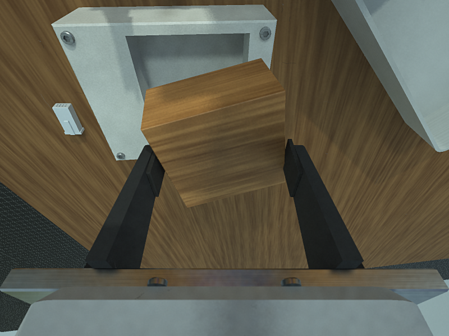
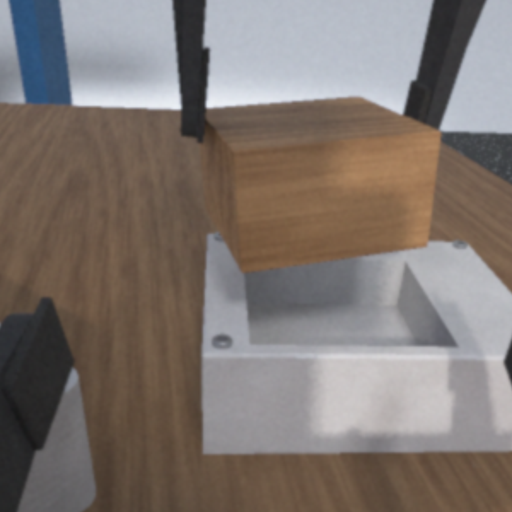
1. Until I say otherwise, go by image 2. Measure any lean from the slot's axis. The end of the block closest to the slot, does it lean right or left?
It leans right.

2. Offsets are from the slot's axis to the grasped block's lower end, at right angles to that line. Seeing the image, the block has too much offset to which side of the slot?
The left

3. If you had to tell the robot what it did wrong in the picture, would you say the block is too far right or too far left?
I'd say it's too far left.

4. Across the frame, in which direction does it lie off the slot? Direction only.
left

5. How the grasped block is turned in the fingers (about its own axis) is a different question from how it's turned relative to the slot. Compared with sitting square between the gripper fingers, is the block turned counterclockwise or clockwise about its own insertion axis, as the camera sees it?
Counterclockwise

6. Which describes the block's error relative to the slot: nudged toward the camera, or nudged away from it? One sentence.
It's nudged away from the camera.

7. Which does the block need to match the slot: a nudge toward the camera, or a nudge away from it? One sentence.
It needs a nudge toward the camera.

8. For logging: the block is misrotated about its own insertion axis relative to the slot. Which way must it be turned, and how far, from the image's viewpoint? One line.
clockwise 11 degrees

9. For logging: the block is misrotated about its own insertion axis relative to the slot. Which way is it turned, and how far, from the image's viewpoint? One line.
counterclockwise 11 degrees
